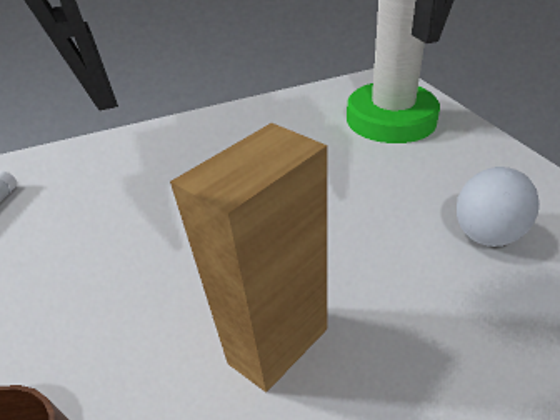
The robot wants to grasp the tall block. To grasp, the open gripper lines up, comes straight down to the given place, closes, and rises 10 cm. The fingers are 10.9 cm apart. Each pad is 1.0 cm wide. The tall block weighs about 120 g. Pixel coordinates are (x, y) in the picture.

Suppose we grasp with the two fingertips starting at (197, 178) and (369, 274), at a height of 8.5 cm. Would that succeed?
Yes.
